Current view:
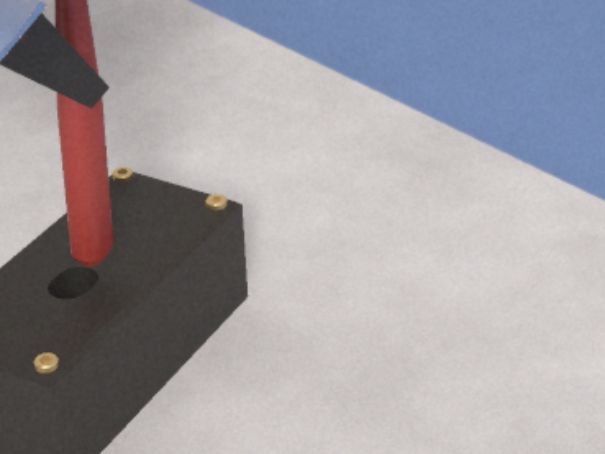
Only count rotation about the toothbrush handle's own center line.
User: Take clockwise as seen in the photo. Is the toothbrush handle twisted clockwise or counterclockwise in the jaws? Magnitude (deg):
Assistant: counterclockwise, 21.4°
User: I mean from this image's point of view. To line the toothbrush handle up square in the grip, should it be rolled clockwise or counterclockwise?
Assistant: clockwise
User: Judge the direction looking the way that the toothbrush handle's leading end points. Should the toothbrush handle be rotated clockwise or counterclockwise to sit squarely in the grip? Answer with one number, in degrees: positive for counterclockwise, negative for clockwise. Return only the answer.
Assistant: -21.4
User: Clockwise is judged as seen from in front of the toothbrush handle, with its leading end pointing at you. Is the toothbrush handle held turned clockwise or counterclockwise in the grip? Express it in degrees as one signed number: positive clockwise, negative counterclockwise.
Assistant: 21.4
